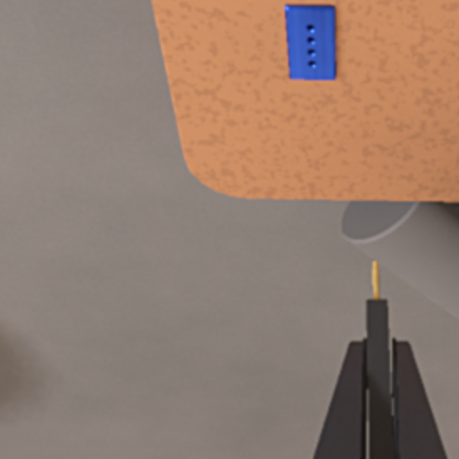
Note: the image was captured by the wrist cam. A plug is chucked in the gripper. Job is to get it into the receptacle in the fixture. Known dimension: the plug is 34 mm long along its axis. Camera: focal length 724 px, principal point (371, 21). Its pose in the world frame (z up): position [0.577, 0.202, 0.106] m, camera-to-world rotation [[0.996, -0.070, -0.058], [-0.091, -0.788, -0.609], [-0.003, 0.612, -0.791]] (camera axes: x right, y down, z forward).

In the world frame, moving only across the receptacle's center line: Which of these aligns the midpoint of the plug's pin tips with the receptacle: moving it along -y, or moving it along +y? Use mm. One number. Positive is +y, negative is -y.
35.3
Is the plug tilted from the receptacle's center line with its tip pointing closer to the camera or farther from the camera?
Closer
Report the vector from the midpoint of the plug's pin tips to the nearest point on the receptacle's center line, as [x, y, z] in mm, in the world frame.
[-7.5, 35.3, 0.0]
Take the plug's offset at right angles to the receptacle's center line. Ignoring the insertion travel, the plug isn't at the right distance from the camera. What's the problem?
It's too far from the camera.
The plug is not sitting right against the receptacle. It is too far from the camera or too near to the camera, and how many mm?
Too far from the camera, by 33.8 mm.
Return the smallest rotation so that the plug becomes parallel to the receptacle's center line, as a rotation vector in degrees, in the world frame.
[-12, -1, 0]
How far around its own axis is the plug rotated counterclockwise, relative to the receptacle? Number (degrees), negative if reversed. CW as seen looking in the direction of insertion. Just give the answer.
2
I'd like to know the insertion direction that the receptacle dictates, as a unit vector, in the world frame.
[0.00, 0.00, -1.00]
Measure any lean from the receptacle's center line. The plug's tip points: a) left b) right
a
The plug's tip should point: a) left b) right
b
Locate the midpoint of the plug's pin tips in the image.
(375, 271)
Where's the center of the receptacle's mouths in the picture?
(311, 46)
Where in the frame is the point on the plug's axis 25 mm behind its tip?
(380, 435)
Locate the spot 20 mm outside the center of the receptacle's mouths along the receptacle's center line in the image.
(301, 136)
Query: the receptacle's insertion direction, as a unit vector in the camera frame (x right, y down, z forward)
[0.00, -0.61, 0.79]
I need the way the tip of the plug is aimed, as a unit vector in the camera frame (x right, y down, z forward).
[-0.02, -0.76, 0.65]
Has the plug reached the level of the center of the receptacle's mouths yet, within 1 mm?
No
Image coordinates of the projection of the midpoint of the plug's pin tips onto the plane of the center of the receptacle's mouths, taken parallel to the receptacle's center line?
(375, 184)
